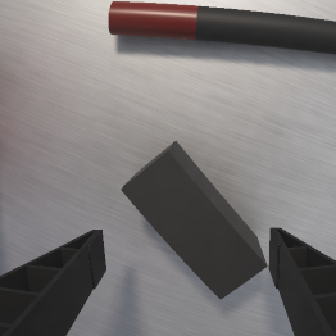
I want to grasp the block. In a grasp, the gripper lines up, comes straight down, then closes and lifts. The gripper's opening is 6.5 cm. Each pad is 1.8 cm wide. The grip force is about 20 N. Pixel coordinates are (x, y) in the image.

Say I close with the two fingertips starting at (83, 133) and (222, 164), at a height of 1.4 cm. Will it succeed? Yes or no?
No
